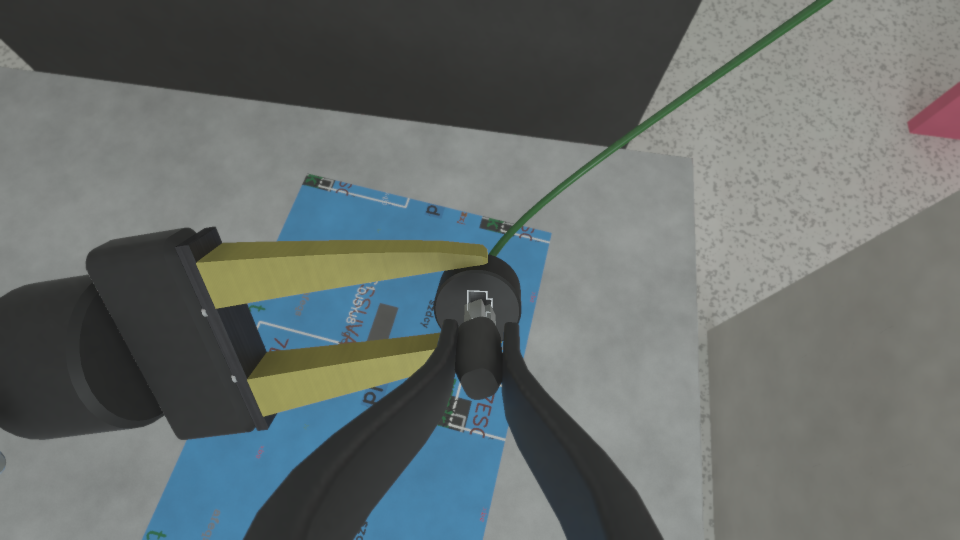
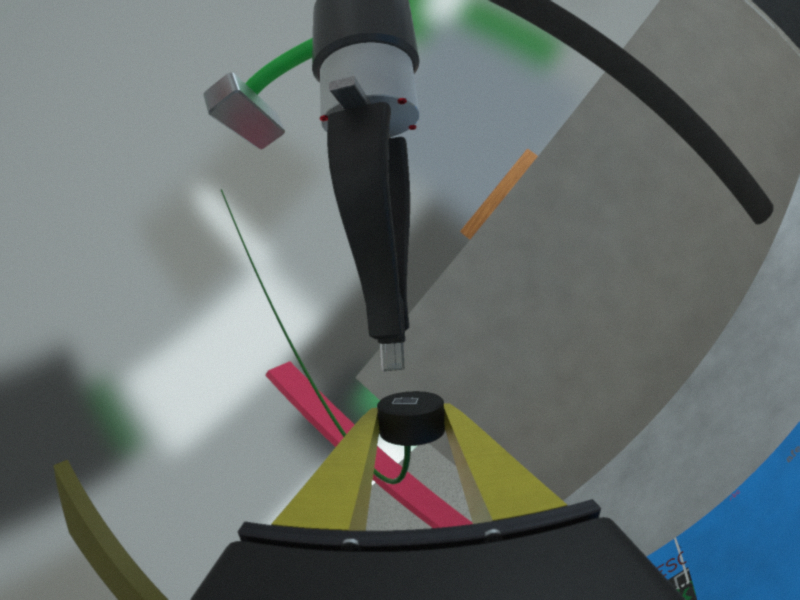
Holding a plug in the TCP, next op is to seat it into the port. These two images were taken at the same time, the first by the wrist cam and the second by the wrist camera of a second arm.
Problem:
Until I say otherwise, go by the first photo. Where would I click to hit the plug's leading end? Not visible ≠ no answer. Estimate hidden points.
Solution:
[479, 314]

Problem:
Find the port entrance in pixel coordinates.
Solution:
[476, 305]

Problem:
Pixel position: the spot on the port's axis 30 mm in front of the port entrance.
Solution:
[471, 345]

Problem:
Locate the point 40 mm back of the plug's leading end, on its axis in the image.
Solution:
[479, 379]

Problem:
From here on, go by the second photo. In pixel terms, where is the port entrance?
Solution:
[405, 401]

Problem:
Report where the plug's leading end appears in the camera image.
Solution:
[393, 369]

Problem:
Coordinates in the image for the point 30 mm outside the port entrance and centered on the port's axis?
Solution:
[401, 347]

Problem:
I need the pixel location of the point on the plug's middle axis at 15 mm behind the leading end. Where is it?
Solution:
[391, 342]

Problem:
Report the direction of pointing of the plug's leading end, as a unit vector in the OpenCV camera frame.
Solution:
[0.06, 1.00, -0.01]

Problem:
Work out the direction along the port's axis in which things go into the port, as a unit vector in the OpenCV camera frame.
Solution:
[0.07, 1.00, 0.05]

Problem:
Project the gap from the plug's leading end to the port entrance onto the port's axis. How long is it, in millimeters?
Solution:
17.8 mm

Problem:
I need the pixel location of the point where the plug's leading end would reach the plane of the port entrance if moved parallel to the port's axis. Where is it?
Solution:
[395, 400]

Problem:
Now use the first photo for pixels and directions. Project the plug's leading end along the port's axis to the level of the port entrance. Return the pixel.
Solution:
[481, 292]

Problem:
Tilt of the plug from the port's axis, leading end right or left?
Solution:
Left

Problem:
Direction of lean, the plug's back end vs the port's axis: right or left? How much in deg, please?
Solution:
Right, 3°

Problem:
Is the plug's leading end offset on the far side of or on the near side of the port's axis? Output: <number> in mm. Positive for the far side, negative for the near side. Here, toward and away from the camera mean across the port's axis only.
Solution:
-6.0

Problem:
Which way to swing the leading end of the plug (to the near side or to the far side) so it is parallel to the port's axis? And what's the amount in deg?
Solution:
0°

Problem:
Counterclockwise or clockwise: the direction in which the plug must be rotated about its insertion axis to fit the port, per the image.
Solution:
clockwise

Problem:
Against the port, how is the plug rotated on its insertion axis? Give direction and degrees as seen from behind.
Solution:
Anticlockwise 24°

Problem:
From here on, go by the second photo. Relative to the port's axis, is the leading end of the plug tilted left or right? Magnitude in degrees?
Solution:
Left, 1°
